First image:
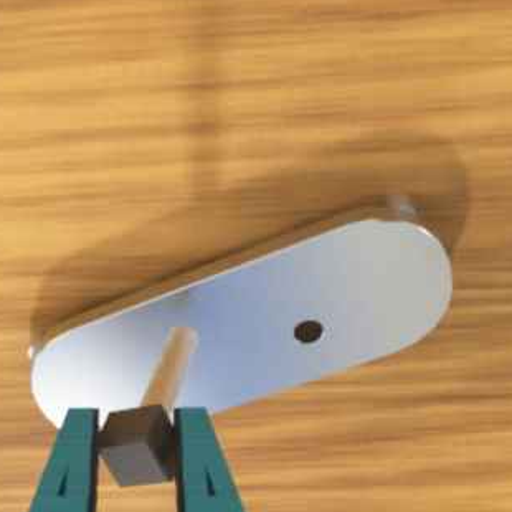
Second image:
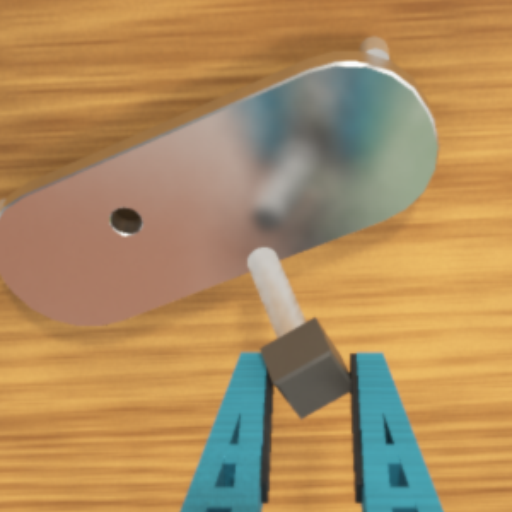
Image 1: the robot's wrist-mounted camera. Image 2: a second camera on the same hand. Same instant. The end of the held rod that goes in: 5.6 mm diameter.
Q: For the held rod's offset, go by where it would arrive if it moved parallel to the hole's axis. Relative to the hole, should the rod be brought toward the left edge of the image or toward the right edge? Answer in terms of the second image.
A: It should be brought toward the left edge.

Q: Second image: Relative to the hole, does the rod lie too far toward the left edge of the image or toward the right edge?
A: It lies too far toward the right edge.

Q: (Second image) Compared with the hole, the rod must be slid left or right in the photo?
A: Left

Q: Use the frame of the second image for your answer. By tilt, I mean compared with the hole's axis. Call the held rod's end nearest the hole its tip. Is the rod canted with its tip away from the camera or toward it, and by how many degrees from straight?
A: Tip away from the camera, 4°

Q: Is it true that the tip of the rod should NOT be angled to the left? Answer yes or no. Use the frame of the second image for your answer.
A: yes
